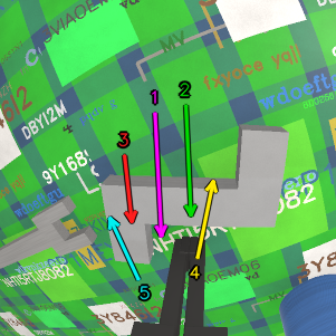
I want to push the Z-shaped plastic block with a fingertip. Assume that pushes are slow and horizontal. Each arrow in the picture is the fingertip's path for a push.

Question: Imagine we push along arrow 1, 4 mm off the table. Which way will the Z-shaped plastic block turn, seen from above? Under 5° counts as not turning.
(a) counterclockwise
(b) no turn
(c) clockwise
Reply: a

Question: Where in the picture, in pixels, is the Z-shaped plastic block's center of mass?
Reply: (189, 201)

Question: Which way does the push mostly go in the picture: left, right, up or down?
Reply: down

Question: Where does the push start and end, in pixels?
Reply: From (155, 113) to (161, 235)
